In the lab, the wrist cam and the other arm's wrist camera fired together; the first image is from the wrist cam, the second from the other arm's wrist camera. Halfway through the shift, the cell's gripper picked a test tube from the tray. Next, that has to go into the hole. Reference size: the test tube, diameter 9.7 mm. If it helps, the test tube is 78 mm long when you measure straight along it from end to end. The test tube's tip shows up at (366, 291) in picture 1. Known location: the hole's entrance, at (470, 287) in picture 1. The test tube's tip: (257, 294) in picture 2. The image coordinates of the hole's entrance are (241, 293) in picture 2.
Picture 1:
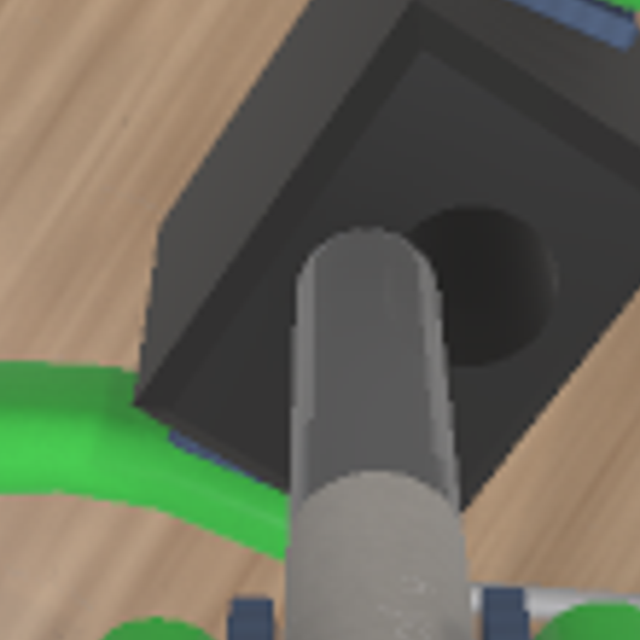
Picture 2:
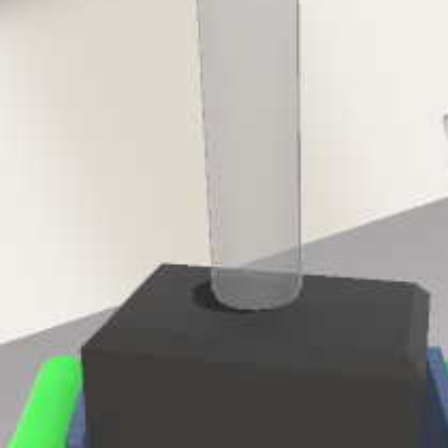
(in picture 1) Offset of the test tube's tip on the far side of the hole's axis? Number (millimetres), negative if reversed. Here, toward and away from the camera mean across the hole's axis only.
-1.6
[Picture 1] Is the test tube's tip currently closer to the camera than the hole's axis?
yes
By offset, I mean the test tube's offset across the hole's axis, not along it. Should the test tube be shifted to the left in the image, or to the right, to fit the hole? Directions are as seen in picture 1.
It should be shifted to the right.
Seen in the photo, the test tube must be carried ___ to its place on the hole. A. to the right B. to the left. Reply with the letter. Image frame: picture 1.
A
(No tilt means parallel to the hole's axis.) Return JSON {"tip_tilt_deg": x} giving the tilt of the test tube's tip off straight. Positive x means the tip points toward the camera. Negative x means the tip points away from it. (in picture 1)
{"tip_tilt_deg": -2.6}
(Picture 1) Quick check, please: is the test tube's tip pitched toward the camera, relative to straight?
No
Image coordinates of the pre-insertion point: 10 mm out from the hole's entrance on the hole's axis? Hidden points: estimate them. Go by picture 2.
(241, 211)
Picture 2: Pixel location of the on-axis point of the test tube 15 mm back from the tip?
(252, 157)
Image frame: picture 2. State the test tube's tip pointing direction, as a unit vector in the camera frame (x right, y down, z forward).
[0.03, 0.90, 0.43]
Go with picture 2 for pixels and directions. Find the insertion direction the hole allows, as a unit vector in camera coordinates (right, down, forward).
[-0.01, 0.91, 0.41]
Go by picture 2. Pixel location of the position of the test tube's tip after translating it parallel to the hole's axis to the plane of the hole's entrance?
(256, 316)
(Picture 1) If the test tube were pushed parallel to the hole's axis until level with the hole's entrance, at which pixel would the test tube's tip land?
(366, 275)
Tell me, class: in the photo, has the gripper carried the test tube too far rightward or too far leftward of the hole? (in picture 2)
It has carried it too far rightward.
